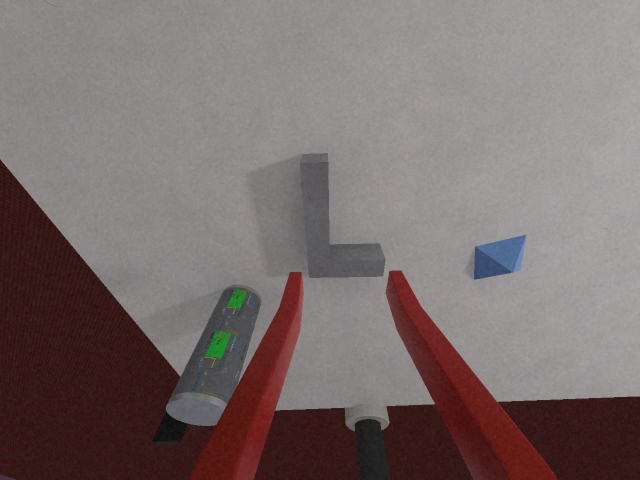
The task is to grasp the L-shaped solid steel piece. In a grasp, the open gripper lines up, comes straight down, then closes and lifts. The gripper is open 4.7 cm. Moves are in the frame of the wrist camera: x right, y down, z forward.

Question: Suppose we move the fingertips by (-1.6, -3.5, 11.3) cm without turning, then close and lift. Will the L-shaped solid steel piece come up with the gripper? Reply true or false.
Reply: true

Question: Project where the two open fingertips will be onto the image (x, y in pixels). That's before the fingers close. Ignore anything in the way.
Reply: (295, 229) and (340, 229)
